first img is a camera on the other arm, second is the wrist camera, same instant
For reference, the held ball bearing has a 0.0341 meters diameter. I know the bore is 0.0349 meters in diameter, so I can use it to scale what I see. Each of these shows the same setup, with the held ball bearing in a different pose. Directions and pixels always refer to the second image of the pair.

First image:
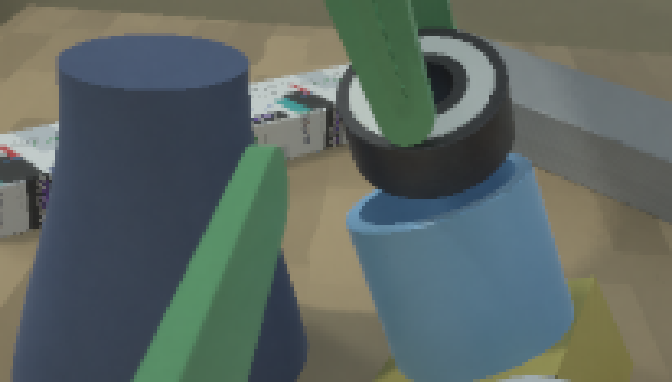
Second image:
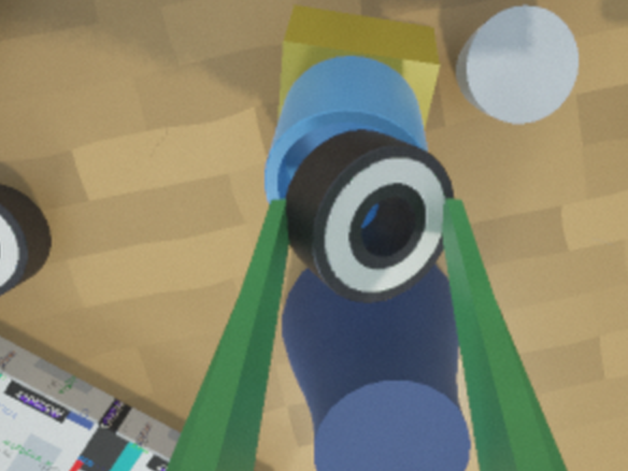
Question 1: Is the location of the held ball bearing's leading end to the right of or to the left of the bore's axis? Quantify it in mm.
right, 1.5 mm

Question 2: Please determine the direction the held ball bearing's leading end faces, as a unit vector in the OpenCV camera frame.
[-0.51, -0.33, 0.79]

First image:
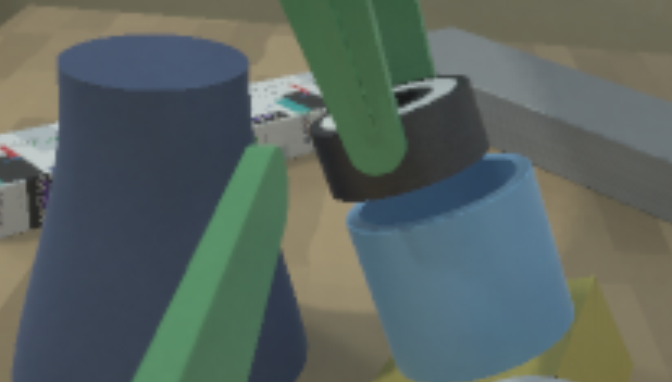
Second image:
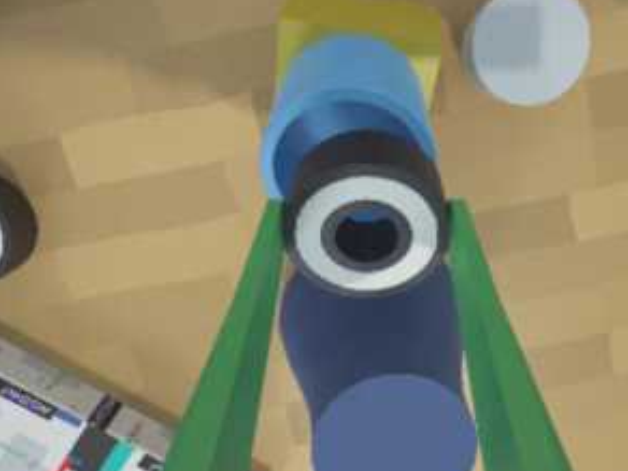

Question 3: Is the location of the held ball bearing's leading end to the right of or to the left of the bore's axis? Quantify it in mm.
right, 4.3 mm

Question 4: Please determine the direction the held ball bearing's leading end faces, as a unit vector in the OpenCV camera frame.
[0.00, -0.58, 0.81]

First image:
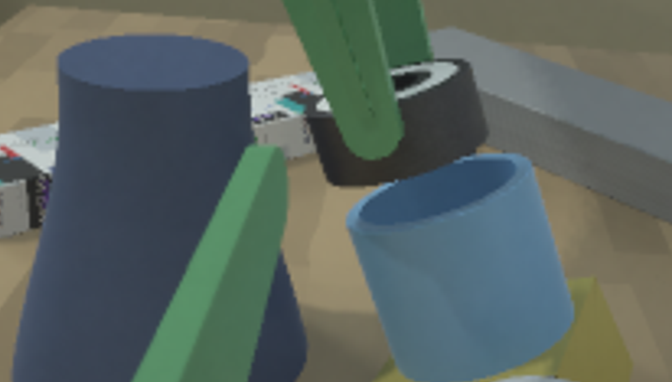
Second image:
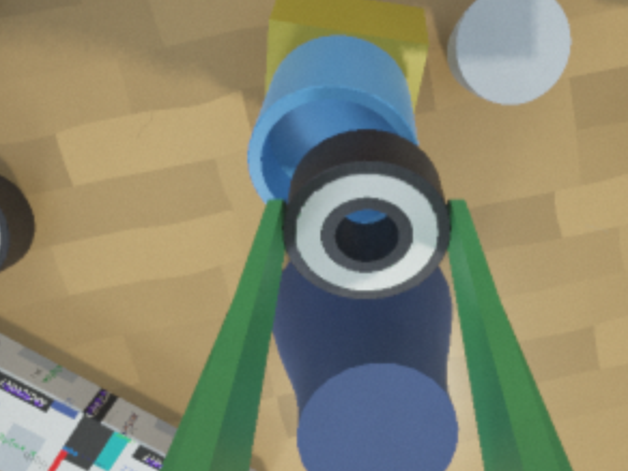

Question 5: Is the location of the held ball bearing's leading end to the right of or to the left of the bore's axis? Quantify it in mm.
right, 7.6 mm

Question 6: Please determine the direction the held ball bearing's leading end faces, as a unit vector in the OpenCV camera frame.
[-0.02, -0.55, 0.83]

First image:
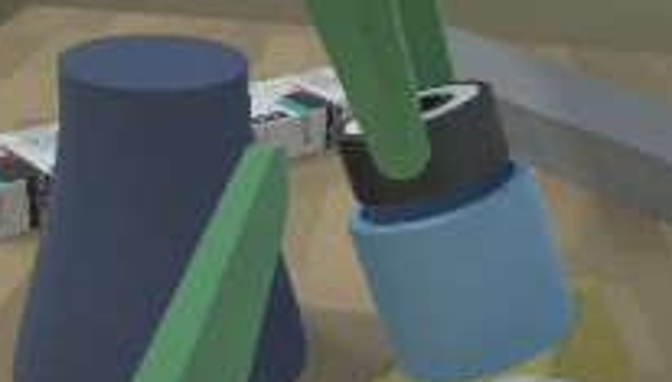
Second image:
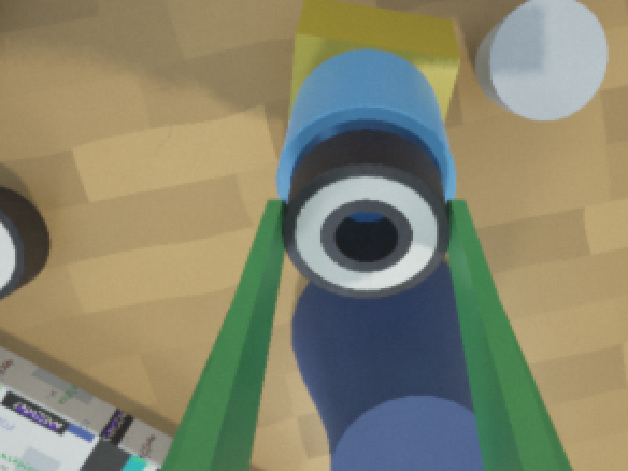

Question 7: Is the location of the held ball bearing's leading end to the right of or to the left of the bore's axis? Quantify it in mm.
0.0 mm

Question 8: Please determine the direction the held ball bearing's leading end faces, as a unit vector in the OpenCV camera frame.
[0.00, -0.58, 0.81]

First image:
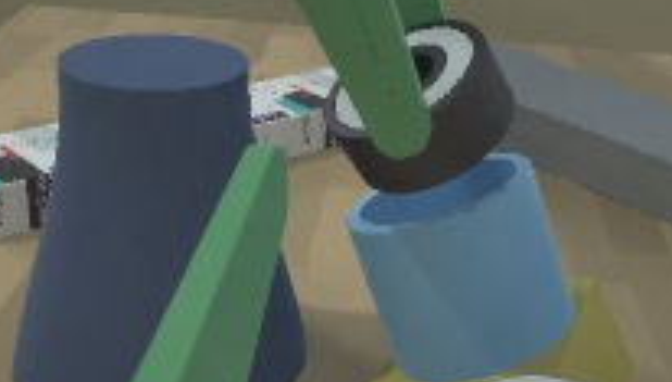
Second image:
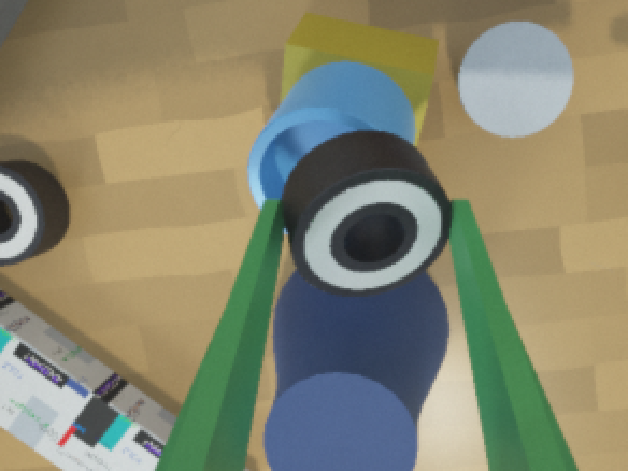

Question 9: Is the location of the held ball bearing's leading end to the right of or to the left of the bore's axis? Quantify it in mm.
right, 8.1 mm

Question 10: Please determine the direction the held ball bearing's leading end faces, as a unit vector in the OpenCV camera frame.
[-0.25, -0.62, 0.75]
